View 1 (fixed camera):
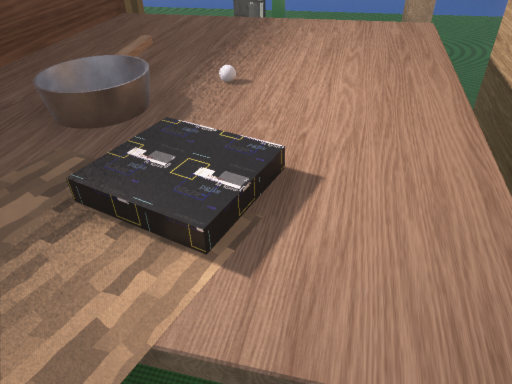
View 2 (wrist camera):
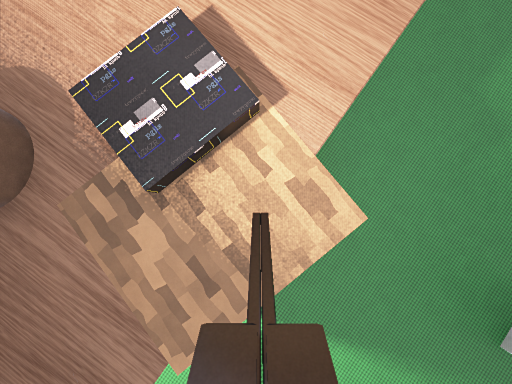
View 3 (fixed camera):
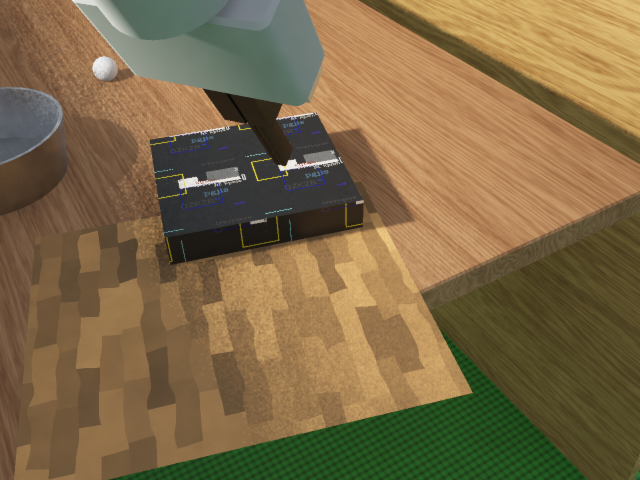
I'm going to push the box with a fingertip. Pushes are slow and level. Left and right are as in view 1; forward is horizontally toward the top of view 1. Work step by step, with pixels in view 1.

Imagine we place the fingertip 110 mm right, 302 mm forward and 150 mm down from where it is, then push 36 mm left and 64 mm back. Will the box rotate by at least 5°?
Center of mass: (182, 172)
Path: (210, 121) to (178, 144)
Looking along the push, its line passes 51 mm right of the center of mass.
Pushing on the right turns it counterclockwise.
Answer: Yes.
